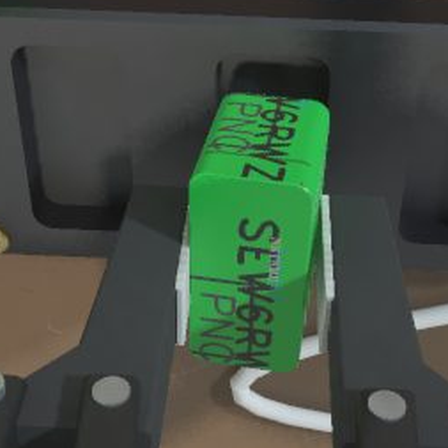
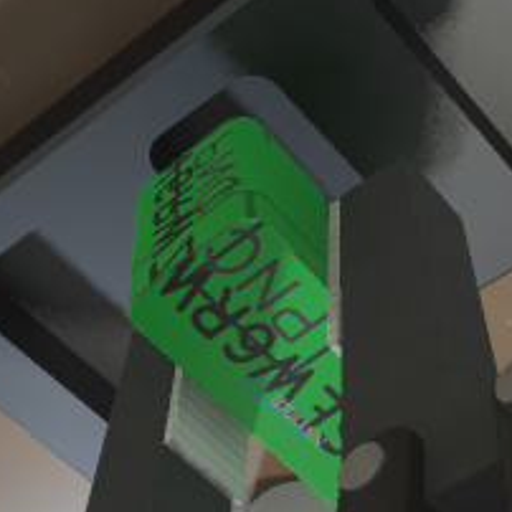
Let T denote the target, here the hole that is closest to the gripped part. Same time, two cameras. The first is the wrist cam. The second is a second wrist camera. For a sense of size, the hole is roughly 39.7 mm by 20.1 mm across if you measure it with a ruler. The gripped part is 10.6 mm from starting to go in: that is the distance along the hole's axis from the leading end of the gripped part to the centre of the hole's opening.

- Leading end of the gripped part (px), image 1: (270, 190)
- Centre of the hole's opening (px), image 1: (269, 152)
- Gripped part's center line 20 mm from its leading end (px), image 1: (251, 261)
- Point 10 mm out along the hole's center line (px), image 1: (268, 182)
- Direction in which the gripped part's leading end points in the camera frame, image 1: [0.15, -0.56, 0.81]
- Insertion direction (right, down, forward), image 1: [0.03, -0.57, 0.82]
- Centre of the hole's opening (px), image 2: (296, 213)
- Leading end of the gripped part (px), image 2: (285, 255)
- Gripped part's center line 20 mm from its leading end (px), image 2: (296, 348)
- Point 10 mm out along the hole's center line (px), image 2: (293, 257)
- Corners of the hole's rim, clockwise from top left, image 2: (136, 152), (256, 63), (447, 270), (330, 342)
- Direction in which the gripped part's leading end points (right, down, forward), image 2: [-0.07, -0.50, 0.86]
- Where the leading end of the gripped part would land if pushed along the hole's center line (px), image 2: (288, 209)
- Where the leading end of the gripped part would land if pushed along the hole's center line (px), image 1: (271, 157)

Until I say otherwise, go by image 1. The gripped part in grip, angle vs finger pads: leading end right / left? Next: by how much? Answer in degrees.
Right, 7.2°

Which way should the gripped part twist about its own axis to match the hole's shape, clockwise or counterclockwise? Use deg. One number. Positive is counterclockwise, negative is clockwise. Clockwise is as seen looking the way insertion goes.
0.7

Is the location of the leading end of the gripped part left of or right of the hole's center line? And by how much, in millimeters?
Right, 0.4 mm

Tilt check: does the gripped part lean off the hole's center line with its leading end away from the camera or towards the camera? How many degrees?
0.0°

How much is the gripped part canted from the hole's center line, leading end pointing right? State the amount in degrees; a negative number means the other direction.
7.2

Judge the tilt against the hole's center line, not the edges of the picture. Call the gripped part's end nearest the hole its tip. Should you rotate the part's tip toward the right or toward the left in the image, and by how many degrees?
Toward the left, 7.2°

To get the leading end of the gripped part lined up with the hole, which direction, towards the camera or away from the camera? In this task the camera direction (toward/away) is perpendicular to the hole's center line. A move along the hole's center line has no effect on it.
Towards

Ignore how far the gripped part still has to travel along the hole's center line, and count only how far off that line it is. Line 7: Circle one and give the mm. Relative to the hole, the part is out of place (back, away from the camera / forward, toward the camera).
Back, away from the camera, 1.2 mm
